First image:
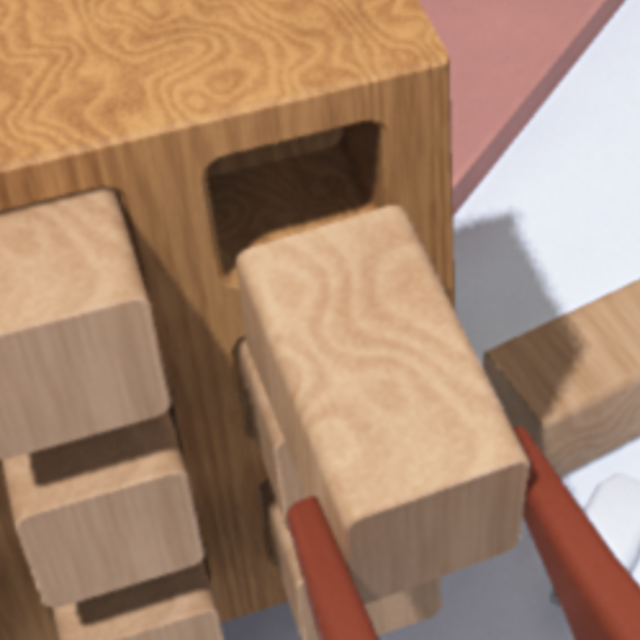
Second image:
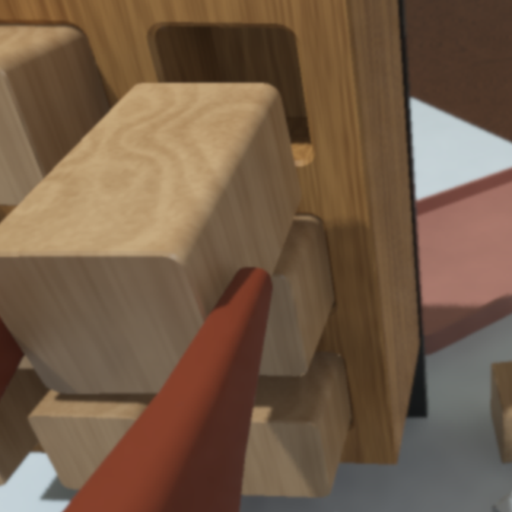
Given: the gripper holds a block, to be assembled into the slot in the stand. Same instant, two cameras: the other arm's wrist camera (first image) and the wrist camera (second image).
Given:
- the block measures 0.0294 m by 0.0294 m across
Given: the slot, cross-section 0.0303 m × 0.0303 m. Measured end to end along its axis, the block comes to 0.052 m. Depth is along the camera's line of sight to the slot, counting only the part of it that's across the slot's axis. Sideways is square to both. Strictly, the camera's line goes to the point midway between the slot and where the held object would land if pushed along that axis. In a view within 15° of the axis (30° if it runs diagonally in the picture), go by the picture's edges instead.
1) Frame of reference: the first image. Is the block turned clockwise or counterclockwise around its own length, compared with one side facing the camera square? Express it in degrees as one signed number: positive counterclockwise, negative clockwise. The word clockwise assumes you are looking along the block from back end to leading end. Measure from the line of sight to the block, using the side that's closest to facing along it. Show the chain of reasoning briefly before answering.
Across its leading end, its midline runs from [243, 302] to [401, 253]
Square to the camera, that would run from [246, 311] to [399, 243]
So it's rolled about 12° clockwise
Answer: -12
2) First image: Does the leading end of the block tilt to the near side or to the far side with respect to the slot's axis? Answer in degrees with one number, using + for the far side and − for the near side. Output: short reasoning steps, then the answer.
If it were straight, the block would be seen about 49° from end-on
It's seen about 56° from end-on
Its back end leans 56 - 49 = 7° to the far side, so its leading end points to the near side
Answer: -7
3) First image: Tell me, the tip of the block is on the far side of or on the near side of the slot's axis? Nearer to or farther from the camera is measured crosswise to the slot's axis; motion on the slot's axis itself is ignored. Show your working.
The first image: leading end at [323, 277], slot at [302, 206]
The second image: leading end at [222, 147], slot at [234, 98]
Let g be the gap along the axis, d the offset away from the first image's camera, and s the offset to the right in the first image
s ≈ -1.3 mm
In the first image it looks 12.5 mm out along the axis: 0.72 g + 0.69 d = 12.5
In the second image it looks 5.3 mm across the axis (down is positive): 0.88 d + 0.47 s = 5.3
Solving: g = 10.9 mm, d = 6.7 mm
Answer: far side
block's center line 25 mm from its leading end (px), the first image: [374, 393]
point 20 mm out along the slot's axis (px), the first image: [336, 288]
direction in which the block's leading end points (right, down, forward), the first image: [-0.40, -0.72, 0.56]
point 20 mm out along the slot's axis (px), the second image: [196, 133]
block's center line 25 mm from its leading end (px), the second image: [178, 218]
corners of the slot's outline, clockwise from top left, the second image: [148, 26], [292, 29], [312, 162], [183, 159]
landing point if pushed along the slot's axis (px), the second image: [240, 127]
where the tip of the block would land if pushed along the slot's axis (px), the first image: [305, 234]
